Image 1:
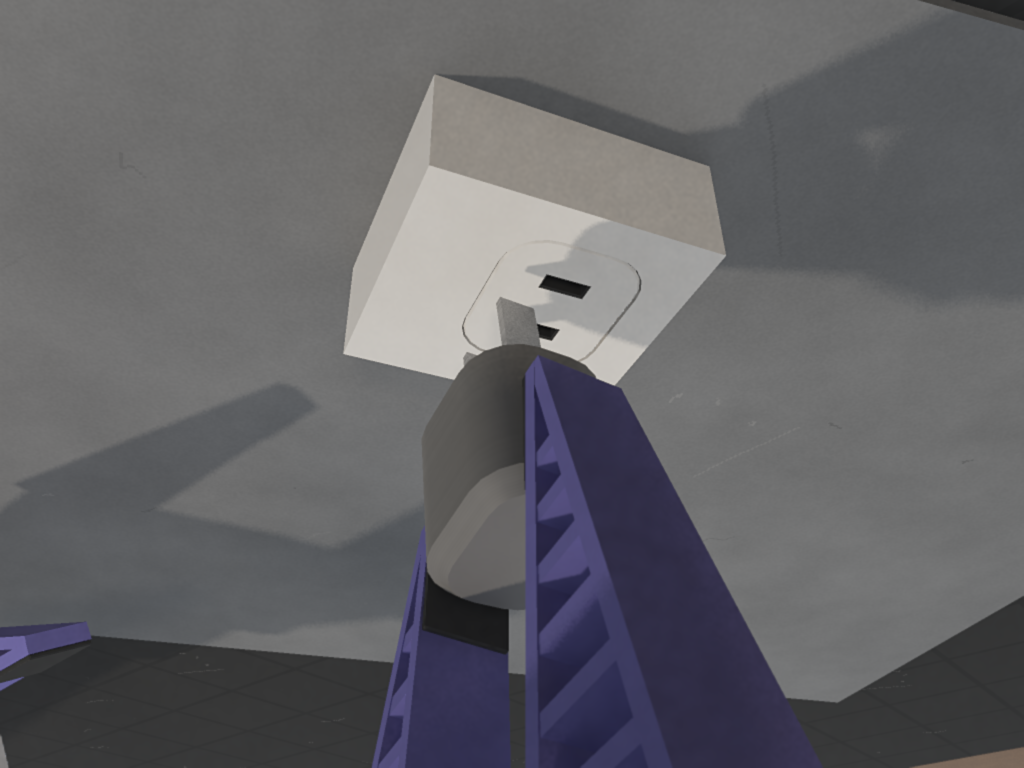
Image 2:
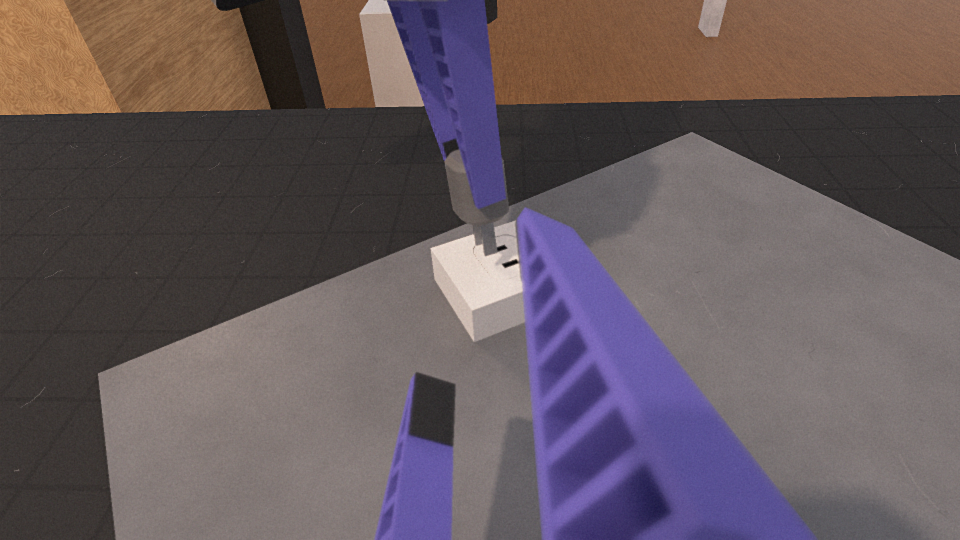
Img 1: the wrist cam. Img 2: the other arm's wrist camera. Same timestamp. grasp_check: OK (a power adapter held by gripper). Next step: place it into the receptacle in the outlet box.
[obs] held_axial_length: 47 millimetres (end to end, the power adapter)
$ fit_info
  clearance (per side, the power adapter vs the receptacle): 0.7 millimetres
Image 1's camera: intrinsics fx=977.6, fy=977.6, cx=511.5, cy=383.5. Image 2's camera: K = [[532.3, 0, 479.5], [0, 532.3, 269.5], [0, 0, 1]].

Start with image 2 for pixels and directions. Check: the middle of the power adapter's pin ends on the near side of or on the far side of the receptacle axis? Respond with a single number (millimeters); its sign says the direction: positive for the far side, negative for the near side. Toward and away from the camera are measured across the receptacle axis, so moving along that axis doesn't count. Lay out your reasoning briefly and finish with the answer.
Image 2: leading end at x=486, y=249, receptacle at x=504, y=256
Image 1: leading end at x=497, y=332, receptacle at x=549, y=309
Let g be the gap along the axis, d the offset away from image 2's camera, and s the offset to the right in image 2
s ≈ -8.9 mm
In image 2 it looks 3.4 mm out along the axis: 0.76 g + 0.65 d + 0.01 s = 3.4
In image 1 it looks 3.5 mm out along the axis: 0.77 g - 0.39 d + 0.51 s = 3.5
Solving: g = 8.3 mm, d = -4.3 mm
=> -4.3
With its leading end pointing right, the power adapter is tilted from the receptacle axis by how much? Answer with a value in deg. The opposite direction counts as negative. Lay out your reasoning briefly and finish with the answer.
Leading end at x=486, y=249
10 mm back along its center line: x=483, y=230
If it were straight, that would be at x=485, y=232
The difference has a component of 2.1 px left
At about 2.12 px/mm, that's 2.1 / 2.12 = 1.0 mm
Its back end leans asin(1.0 / 10) = 6° that way, so its leading end points right
=> 6
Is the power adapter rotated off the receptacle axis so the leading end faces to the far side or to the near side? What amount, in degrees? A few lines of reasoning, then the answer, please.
If it were straight, the power adapter would be seen about 51° from end-on
It's seen about 63° from end-on
Its back end leans 63 - 51 = 12° to the far side, so its leading end points to the near side
=> Near side, 12°
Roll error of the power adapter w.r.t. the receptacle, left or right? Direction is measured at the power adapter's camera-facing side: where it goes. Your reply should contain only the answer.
Left
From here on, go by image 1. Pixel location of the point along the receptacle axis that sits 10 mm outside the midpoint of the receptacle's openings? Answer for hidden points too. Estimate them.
x=551, y=353
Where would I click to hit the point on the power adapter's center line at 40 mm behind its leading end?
x=522, y=514
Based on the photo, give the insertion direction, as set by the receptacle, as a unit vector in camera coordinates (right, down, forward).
[-0.01, -0.81, 0.58]
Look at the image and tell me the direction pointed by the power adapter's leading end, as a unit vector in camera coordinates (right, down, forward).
[-0.10, -0.67, 0.74]
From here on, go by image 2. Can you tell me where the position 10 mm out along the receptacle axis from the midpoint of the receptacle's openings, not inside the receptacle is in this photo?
x=504, y=240
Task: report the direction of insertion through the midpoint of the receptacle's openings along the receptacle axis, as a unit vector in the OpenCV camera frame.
[0.04, 0.75, 0.66]
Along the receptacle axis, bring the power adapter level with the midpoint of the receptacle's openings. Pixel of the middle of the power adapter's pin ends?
x=486, y=262
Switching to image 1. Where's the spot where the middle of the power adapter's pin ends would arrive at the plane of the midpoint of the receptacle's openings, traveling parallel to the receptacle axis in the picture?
x=497, y=295
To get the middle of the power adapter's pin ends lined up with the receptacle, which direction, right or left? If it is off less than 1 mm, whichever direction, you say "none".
Right
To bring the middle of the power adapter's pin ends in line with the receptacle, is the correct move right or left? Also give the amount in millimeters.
Right, 9.0 mm
